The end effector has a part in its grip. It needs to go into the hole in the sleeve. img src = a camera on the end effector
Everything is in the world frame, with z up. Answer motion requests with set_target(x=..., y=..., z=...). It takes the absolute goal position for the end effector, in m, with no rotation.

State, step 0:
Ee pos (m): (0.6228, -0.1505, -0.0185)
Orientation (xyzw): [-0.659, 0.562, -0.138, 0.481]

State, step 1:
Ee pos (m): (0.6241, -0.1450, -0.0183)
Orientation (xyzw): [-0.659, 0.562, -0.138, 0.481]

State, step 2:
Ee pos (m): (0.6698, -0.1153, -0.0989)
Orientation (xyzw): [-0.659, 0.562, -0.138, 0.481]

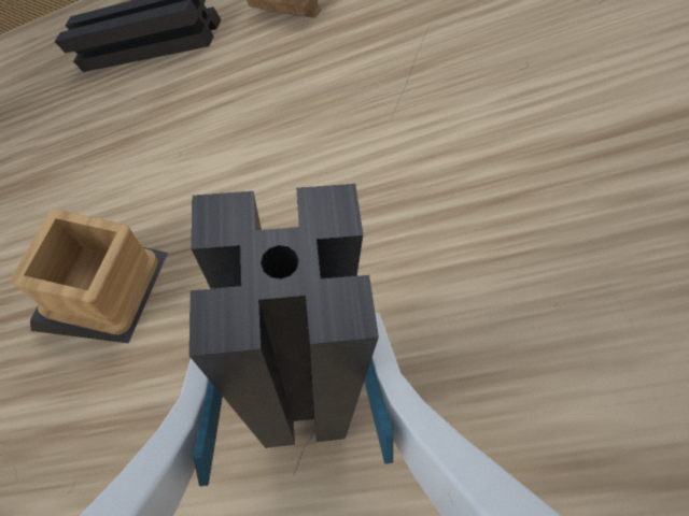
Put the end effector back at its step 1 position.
set_target(x=0.6241, y=-0.1450, z=-0.0183)

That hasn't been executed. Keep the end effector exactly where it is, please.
set_target(x=0.6698, y=-0.1153, z=-0.0989)
